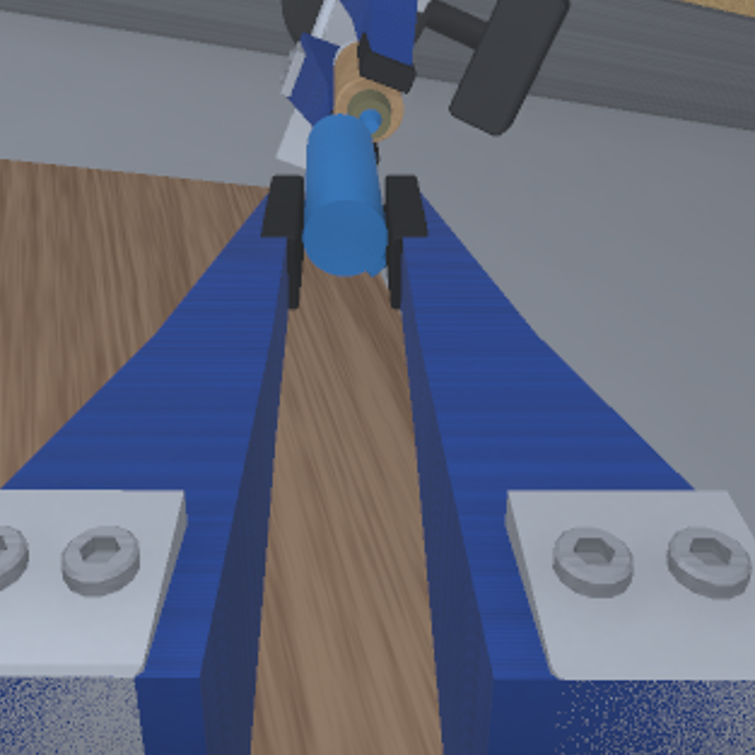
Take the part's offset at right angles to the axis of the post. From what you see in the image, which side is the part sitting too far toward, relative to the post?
The left
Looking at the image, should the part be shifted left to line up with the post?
No
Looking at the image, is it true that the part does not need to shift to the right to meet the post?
No
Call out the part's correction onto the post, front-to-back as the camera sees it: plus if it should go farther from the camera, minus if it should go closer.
+2.1 mm
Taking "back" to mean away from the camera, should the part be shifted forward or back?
back
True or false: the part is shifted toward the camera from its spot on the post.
True
